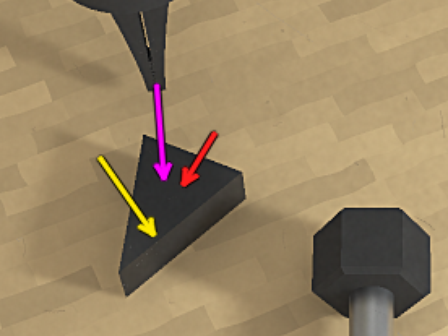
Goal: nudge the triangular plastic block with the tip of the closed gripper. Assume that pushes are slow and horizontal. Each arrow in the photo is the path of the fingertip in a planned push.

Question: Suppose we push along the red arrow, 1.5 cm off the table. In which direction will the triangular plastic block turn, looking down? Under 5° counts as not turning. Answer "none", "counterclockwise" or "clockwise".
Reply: none
